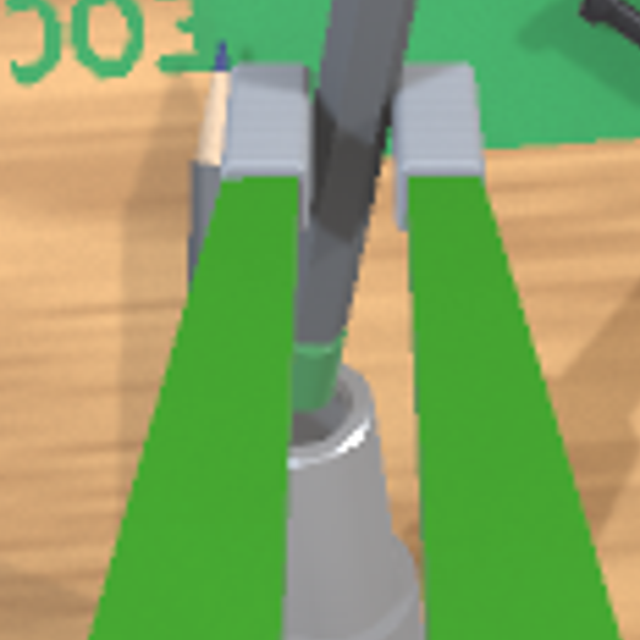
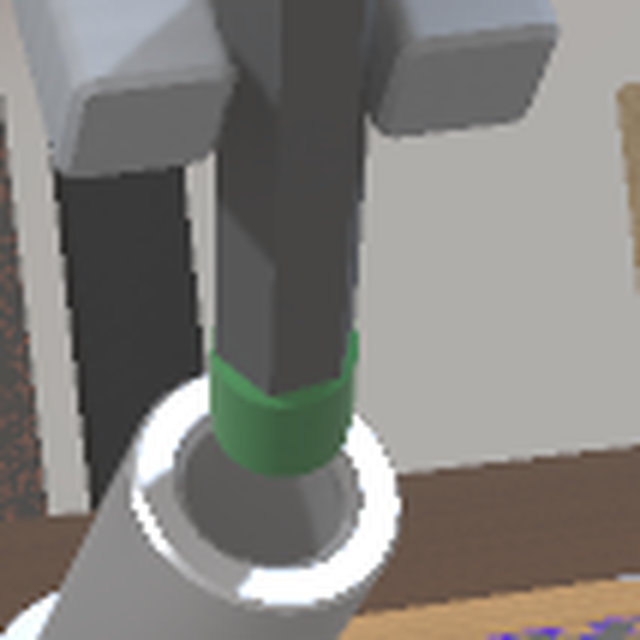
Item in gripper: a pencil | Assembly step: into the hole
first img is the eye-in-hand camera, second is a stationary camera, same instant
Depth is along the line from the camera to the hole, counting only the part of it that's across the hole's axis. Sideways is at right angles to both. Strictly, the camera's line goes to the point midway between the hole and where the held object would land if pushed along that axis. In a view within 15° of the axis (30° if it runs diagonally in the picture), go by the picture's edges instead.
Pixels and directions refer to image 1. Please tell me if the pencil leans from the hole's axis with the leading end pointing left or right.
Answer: left
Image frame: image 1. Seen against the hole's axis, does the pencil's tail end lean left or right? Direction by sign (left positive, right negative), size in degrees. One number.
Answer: -15
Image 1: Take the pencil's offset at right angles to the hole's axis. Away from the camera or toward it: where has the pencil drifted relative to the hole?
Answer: Toward it
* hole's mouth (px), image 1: (302,406)
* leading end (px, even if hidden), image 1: (297,391)
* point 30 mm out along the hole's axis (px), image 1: (263,191)
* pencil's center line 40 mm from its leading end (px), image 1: (358,84)
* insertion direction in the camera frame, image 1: [0.11, 0.83, 0.54]
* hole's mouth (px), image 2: (268,484)
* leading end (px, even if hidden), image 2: (281,423)
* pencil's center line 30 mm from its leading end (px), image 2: (292,136)
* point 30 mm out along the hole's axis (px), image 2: (435,183)
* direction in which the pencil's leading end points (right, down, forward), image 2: [0.08, 0.49, 0.87]
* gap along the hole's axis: 4.0 mm
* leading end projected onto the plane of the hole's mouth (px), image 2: (261,459)
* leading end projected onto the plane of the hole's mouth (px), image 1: (301,418)
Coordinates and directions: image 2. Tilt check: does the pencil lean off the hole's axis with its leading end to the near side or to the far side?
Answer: far side
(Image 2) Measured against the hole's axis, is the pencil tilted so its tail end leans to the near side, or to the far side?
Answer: near side
